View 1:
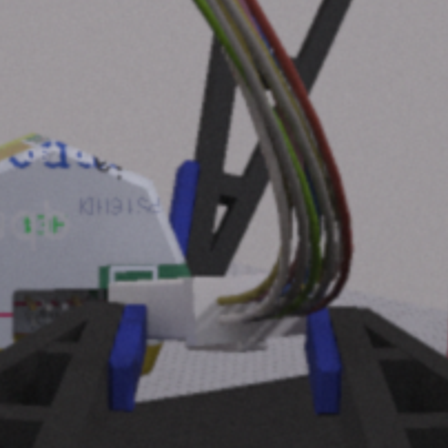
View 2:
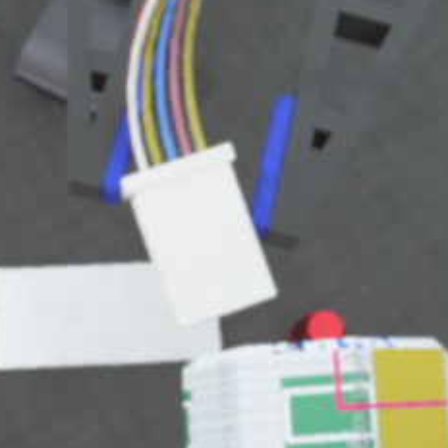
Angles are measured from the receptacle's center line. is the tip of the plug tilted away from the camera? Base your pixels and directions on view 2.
yes
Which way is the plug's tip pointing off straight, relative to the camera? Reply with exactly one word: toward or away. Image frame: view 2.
away
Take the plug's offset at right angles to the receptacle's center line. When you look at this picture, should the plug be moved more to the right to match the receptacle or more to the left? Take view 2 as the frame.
right
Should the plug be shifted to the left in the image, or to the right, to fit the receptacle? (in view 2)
It should be shifted to the right.
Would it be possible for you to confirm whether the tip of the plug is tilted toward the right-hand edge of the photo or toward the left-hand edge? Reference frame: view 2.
It is tilted toward the right-hand edge.
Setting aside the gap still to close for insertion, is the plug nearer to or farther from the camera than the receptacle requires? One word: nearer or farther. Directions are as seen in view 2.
nearer
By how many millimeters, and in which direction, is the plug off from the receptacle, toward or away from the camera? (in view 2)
3.7 mm toward the camera
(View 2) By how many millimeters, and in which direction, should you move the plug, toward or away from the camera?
3.7 mm away from the camera
